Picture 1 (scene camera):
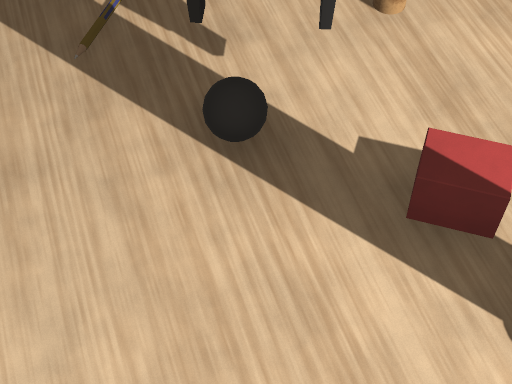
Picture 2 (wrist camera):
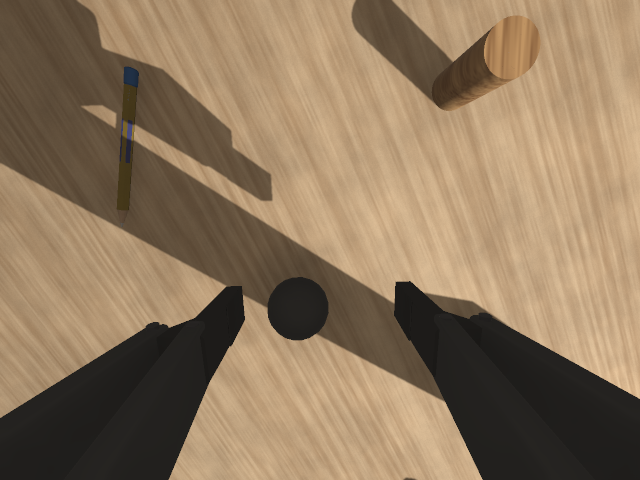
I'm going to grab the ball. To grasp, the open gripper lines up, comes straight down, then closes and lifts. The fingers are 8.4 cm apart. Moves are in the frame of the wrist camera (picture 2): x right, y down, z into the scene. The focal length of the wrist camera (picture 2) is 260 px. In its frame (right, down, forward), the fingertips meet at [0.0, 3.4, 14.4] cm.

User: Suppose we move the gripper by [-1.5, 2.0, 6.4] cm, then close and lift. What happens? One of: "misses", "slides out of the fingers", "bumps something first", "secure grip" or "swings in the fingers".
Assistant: secure grip

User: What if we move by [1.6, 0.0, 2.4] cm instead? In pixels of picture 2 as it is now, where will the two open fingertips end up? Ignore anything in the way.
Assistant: [279, 294] and [408, 290]

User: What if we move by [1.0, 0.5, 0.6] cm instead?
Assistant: [263, 308] and [408, 304]

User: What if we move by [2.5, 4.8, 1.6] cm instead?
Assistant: [291, 374] and [427, 370]

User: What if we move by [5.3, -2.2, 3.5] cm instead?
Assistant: [335, 258] and [456, 255]
